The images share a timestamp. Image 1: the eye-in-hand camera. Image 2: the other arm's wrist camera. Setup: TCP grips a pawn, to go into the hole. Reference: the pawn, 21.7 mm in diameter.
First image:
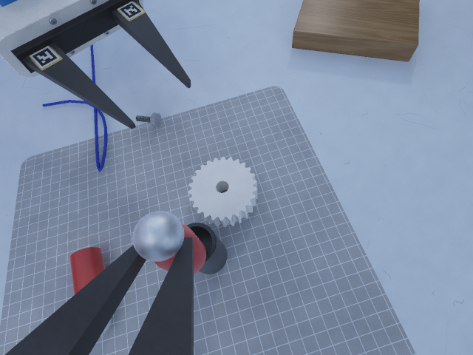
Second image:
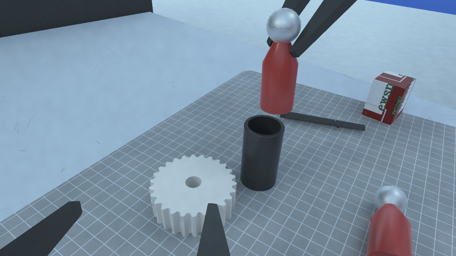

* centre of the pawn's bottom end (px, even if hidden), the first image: (187, 255)
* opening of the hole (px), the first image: (194, 243)
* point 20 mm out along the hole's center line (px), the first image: (185, 236)
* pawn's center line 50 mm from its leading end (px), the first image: (160, 236)
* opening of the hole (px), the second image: (264, 125)
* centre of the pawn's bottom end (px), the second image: (276, 107)
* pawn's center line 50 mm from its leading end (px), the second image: (283, 29)
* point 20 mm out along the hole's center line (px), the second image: (267, 98)
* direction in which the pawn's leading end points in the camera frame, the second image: [0.01, 0.85, 0.52]
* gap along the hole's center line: 11.0 mm
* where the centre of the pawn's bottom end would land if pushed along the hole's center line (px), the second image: (274, 121)
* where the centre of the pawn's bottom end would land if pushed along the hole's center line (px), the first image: (192, 258)
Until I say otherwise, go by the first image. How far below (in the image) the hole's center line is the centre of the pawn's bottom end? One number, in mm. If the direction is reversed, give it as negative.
+9.1
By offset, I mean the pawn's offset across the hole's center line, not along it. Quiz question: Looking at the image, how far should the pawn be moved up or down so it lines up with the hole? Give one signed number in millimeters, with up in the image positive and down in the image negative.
+9.1 mm
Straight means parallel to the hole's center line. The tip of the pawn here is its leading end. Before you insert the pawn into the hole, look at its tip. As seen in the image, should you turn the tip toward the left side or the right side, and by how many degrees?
The right side, 4 degrees
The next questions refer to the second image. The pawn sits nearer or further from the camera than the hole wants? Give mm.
Further, 6.7 mm.
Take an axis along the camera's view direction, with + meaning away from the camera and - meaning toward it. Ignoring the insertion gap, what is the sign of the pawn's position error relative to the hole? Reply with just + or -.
+
